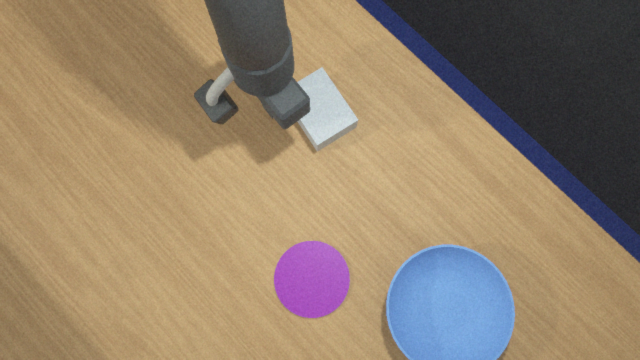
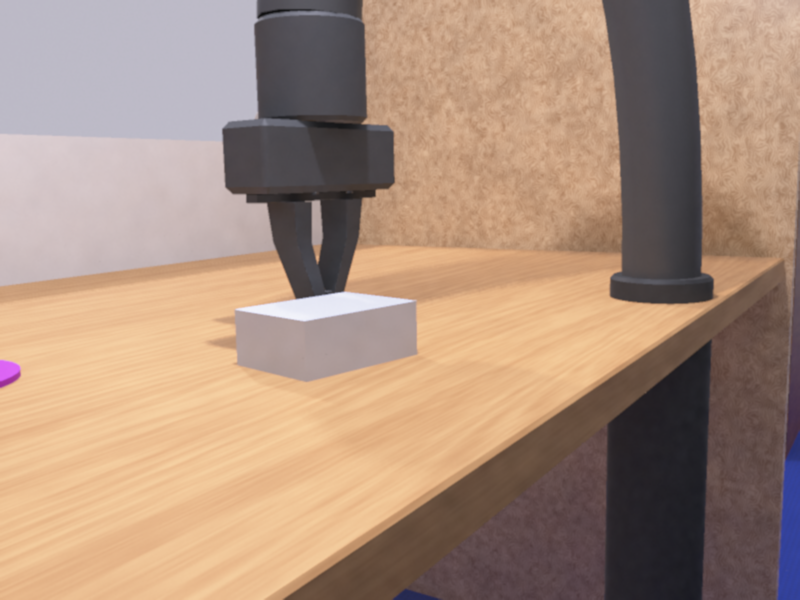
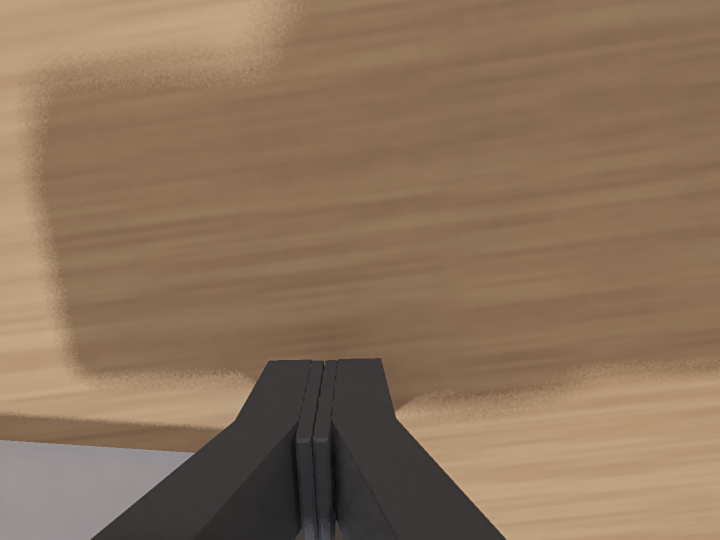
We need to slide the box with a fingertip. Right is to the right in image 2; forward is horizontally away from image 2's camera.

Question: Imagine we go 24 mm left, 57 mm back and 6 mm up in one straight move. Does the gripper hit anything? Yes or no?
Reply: Yes
